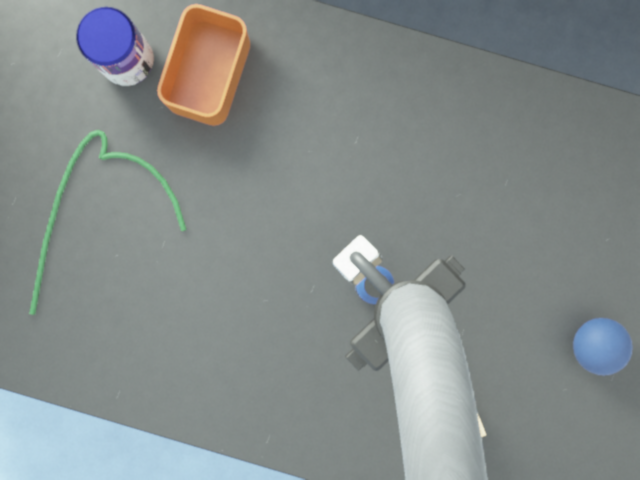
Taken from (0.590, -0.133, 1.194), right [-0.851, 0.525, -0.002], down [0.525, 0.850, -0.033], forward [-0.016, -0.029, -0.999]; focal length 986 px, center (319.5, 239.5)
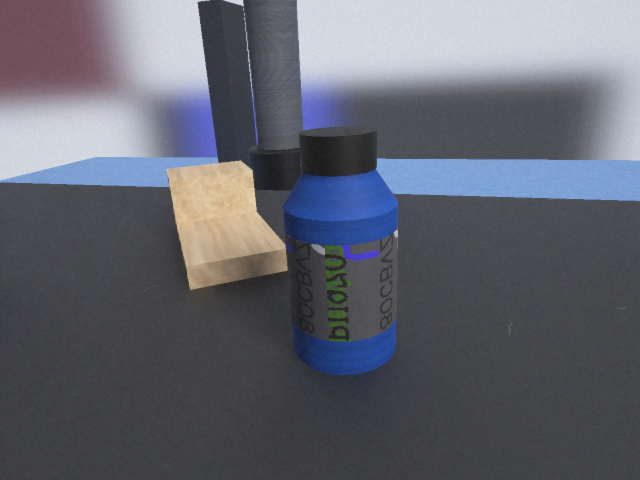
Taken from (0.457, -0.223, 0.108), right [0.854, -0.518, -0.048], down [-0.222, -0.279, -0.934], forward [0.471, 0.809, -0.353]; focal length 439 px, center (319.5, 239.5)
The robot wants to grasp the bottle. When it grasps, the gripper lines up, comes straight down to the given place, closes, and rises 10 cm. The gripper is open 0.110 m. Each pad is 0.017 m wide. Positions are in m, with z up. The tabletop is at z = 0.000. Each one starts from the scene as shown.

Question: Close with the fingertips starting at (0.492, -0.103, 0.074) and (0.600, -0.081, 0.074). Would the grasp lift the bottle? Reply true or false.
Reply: true

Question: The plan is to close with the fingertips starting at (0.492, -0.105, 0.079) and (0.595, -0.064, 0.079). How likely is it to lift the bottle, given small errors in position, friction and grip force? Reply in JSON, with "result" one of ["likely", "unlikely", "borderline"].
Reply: {"result": "likely"}

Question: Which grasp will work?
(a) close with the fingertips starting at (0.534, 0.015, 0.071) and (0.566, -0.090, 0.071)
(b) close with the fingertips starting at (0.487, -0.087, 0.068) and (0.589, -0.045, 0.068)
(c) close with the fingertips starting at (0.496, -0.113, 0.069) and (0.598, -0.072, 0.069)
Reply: (c)

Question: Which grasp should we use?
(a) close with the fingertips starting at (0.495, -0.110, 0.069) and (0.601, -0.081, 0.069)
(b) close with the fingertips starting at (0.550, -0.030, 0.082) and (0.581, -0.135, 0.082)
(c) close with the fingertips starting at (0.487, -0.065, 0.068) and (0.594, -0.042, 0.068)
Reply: (a)

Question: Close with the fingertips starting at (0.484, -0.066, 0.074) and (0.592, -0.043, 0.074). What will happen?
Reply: The fingers miss it, and close on air.

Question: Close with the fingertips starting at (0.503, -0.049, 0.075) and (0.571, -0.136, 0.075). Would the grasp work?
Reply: Yes.

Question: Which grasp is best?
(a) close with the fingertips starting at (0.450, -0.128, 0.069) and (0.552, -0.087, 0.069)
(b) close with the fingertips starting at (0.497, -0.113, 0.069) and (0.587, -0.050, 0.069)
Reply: (b)
